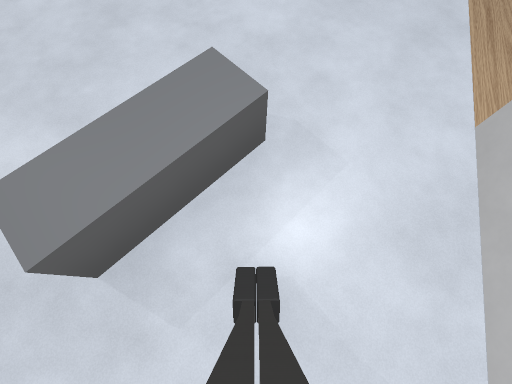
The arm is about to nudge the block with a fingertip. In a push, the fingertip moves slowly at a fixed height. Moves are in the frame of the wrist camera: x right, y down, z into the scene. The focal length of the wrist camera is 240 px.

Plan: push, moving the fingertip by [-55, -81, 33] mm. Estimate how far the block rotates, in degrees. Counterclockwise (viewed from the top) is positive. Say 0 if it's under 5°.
41

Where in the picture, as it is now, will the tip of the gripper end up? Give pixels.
[171, 134]

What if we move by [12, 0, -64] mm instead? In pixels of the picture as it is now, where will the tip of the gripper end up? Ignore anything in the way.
[304, 371]

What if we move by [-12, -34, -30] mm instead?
[223, 217]
